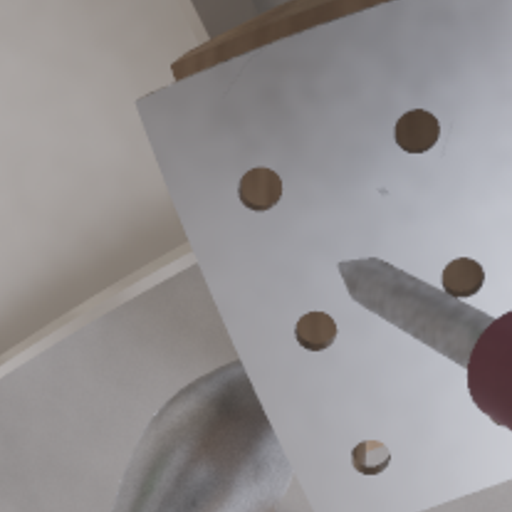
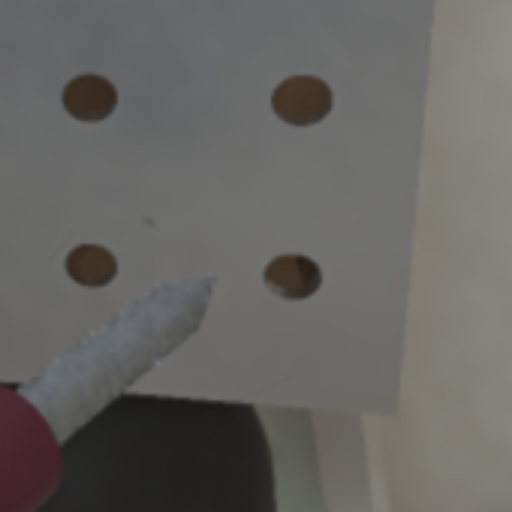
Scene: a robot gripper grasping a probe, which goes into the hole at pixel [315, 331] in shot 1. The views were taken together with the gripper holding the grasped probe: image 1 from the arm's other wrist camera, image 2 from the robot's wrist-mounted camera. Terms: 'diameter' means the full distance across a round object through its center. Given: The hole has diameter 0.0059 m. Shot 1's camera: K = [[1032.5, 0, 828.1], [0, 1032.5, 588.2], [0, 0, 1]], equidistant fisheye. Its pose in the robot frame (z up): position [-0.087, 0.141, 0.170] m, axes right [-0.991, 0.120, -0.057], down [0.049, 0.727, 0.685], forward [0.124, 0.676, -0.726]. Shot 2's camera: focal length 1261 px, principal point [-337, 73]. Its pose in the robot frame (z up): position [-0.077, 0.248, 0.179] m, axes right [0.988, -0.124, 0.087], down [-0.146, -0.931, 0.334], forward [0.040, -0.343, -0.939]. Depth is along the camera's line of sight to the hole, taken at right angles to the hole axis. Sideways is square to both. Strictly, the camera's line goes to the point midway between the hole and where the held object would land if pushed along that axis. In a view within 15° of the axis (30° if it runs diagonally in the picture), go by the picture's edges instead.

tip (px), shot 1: [340, 265]
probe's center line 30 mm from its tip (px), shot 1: [470, 338]
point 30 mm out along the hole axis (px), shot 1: [300, 440]
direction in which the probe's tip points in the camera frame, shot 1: [-0.74, -0.45, 0.49]
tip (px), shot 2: [212, 279]
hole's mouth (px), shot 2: [302, 100]
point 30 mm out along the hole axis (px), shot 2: [342, 236]
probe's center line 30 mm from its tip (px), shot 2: [56, 402]
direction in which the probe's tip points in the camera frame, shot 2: [0.72, -0.24, 0.65]
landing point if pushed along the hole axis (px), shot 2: [205, 205]
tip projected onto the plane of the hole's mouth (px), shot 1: [347, 222]
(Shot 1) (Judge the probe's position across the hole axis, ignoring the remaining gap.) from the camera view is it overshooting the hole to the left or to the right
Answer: to the right
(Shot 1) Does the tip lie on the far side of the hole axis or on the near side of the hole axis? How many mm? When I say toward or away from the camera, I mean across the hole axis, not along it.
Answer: near side, 16 mm
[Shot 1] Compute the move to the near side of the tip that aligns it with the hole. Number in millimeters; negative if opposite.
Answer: -16
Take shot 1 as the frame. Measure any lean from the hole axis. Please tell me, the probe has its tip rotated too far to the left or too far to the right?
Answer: Too far to the left.
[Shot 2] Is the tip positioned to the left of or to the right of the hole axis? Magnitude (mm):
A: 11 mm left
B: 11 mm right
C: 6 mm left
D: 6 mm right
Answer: A
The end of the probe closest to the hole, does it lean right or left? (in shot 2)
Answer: It leans right.
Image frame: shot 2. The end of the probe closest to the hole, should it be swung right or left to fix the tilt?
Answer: It should be swung left.
